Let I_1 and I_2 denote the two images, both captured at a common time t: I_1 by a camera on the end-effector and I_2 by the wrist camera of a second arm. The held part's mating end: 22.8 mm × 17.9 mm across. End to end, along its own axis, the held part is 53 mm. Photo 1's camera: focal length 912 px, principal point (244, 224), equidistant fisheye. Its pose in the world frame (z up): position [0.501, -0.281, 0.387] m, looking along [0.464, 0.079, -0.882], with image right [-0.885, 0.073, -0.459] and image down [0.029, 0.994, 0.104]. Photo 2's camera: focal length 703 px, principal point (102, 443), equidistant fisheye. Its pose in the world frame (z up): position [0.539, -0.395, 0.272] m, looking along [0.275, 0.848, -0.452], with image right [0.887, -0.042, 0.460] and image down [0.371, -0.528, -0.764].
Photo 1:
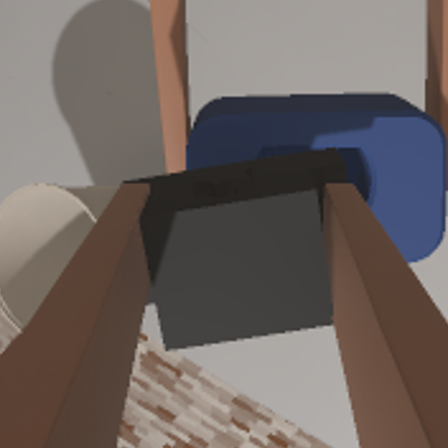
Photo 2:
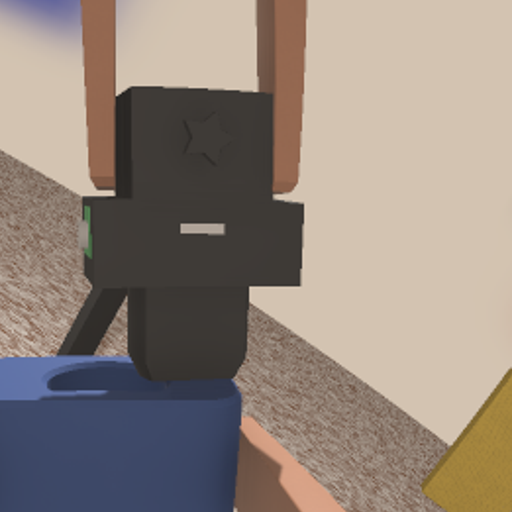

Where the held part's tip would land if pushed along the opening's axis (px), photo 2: (186, 377)
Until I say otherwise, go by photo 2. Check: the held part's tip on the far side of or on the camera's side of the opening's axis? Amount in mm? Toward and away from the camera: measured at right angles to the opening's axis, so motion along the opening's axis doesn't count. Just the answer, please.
Far side, 2.1 mm
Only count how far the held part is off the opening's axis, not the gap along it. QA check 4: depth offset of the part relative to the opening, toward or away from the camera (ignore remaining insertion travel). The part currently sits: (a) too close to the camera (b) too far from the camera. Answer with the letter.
b
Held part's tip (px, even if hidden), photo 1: (235, 191)
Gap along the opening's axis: 1.1 mm
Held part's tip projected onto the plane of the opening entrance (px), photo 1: (235, 190)
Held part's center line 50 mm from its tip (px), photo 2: (190, 108)
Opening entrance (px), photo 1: (314, 182)
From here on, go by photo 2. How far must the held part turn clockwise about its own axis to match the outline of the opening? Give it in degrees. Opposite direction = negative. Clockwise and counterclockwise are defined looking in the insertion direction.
7
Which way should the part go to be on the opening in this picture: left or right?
left
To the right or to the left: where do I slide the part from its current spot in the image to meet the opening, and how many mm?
To the left, 15.4 mm
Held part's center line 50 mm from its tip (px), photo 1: (238, 267)
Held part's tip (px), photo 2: (186, 371)
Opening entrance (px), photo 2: (106, 378)
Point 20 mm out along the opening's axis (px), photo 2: (106, 274)
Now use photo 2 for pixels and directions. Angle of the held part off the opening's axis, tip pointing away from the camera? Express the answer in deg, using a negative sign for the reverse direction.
0
